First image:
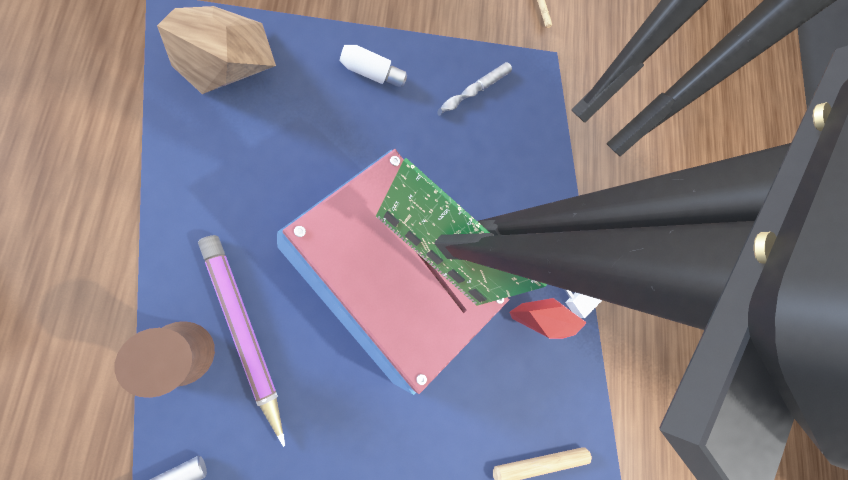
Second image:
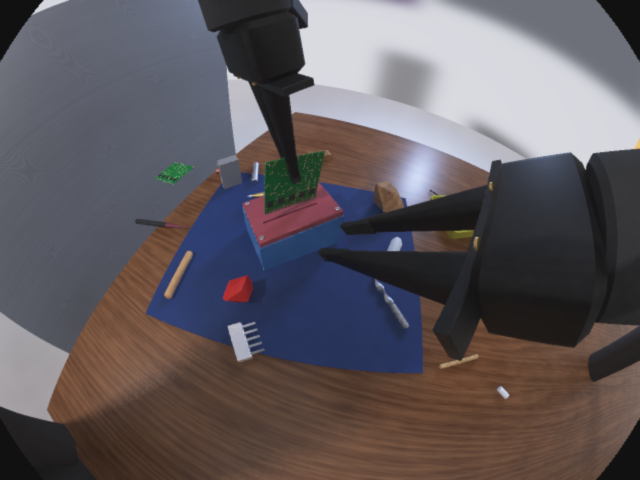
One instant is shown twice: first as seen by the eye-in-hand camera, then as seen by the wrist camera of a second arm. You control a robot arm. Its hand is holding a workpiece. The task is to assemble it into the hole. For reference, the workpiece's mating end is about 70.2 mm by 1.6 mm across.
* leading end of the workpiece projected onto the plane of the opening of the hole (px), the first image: (421, 261)
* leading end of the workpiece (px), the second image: (291, 205)
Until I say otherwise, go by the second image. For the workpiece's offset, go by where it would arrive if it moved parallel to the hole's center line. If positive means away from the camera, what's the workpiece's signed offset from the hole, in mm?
+2.8 mm
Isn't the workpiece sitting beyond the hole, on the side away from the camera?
Yes
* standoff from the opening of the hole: 8.6 mm
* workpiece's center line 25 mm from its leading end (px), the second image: (293, 188)
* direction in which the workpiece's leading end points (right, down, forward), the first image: [-0.26, 0.26, 0.93]
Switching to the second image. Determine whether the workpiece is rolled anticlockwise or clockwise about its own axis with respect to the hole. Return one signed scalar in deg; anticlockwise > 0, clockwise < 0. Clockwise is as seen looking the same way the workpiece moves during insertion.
7.7
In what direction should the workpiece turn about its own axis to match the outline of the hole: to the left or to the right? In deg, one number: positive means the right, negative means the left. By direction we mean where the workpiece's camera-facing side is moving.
-7.7
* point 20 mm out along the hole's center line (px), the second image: (289, 200)
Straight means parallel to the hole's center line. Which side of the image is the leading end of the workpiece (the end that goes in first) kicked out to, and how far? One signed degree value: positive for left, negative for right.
9.5°
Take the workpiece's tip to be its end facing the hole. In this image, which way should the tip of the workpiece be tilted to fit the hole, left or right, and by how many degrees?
Right, 9.5 degrees
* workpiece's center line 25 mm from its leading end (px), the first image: (441, 248)
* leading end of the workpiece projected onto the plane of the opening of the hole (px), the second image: (291, 210)
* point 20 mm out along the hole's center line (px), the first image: (441, 258)
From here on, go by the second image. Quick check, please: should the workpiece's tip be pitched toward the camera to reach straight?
No
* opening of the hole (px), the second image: (290, 212)
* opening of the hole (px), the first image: (426, 261)
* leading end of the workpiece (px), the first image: (427, 260)
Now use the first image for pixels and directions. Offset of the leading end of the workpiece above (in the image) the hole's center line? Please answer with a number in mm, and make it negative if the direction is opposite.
0.7
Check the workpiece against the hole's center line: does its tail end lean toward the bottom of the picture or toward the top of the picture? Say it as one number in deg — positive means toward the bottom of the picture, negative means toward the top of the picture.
-8.8
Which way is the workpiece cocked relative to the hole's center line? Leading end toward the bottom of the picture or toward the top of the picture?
down
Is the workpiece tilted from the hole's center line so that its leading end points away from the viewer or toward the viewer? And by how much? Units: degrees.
4.6° away
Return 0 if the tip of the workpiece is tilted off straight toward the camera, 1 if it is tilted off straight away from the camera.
1
